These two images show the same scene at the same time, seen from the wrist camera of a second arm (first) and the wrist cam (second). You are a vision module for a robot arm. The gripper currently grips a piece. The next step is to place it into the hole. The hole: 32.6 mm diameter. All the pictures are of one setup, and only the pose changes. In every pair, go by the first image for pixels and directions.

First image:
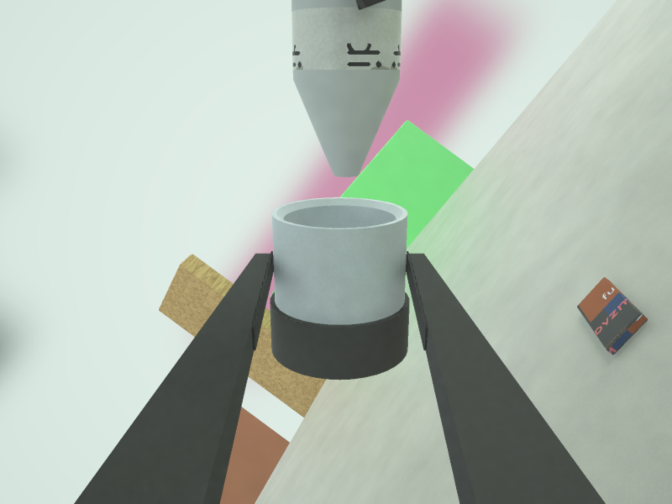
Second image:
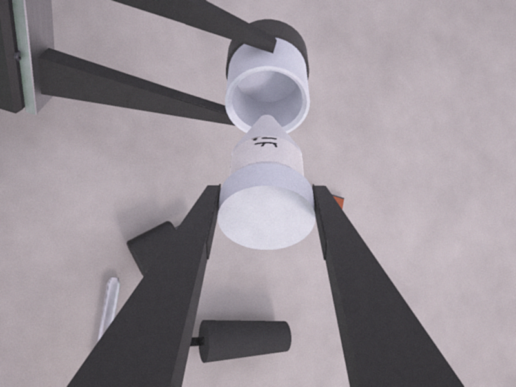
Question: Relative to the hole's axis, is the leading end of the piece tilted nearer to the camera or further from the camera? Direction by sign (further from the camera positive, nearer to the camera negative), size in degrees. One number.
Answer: 0

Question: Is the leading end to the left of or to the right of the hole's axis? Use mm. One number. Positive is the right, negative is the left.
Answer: 2

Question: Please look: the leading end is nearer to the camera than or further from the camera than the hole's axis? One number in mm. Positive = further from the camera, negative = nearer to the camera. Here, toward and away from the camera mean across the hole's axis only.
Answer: 0
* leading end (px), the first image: [346, 174]

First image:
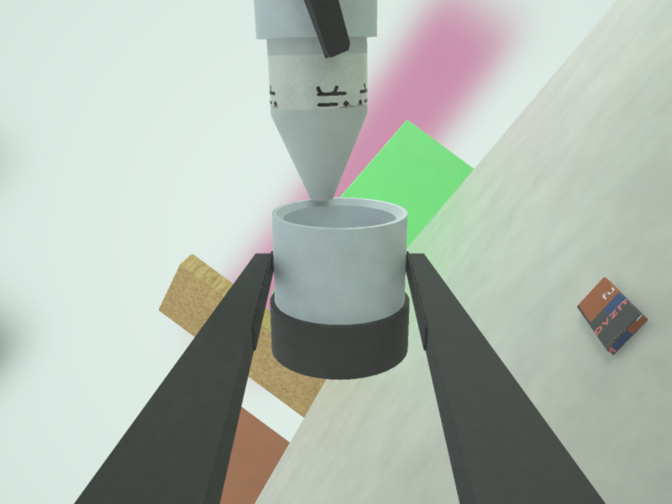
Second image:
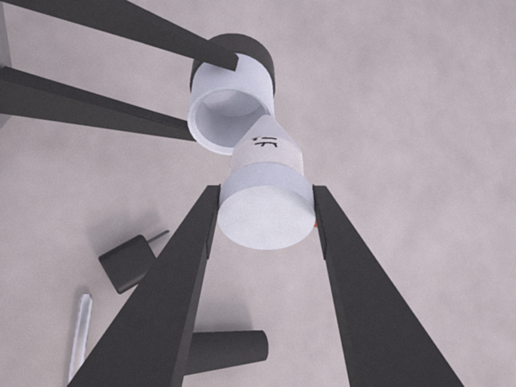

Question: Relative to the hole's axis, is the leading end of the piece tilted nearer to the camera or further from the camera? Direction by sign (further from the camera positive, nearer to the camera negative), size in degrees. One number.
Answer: 2

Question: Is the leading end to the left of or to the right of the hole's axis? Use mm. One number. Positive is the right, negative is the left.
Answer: -5

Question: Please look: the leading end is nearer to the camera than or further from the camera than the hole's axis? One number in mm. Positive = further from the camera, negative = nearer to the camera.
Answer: 15
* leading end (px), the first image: [321, 198]

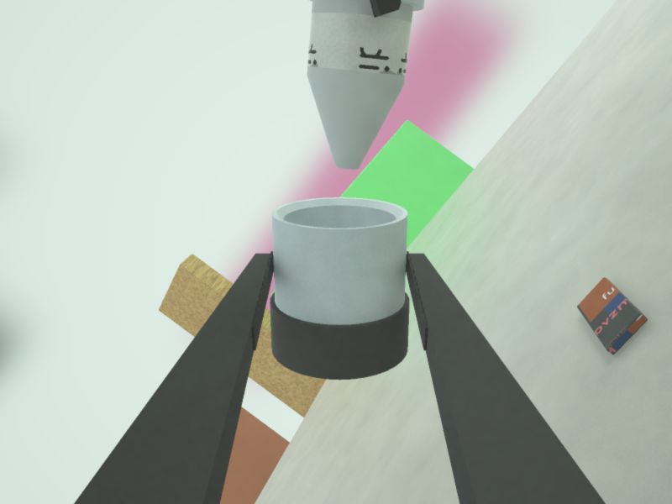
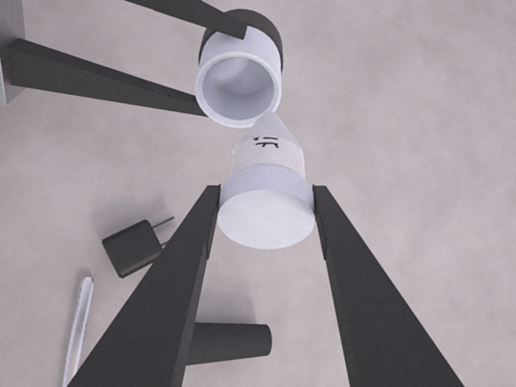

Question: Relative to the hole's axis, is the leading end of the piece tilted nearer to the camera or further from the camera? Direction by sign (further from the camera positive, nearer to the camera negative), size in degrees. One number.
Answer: 0

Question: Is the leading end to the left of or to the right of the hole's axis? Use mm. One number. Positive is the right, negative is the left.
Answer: 2

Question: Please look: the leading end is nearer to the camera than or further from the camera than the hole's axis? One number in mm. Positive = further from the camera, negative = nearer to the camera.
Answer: 15
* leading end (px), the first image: [347, 167]

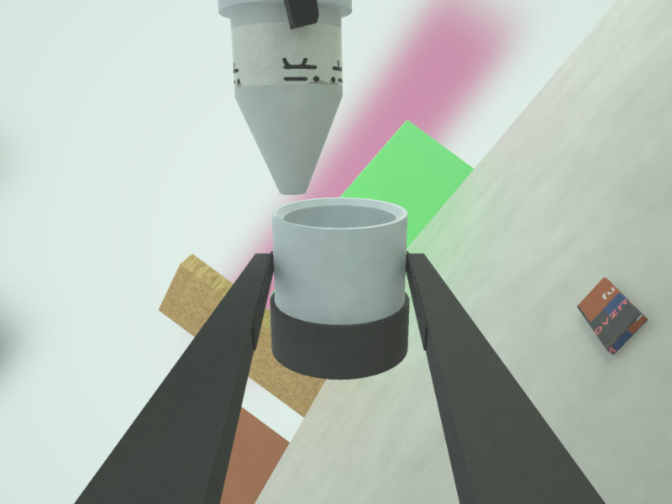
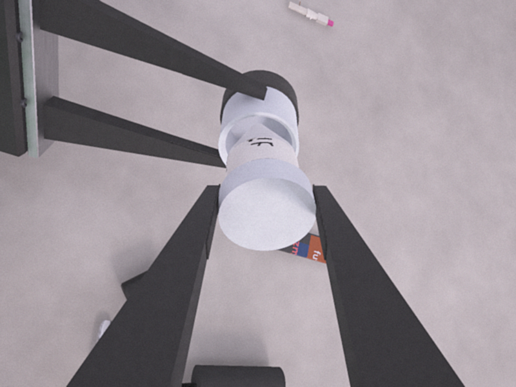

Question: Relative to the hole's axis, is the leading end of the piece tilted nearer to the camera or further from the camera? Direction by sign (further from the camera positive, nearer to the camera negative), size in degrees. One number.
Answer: -4

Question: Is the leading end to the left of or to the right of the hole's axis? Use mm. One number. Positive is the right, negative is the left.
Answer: -13

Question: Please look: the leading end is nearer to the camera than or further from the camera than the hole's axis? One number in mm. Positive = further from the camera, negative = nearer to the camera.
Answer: -3
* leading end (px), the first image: [292, 193]
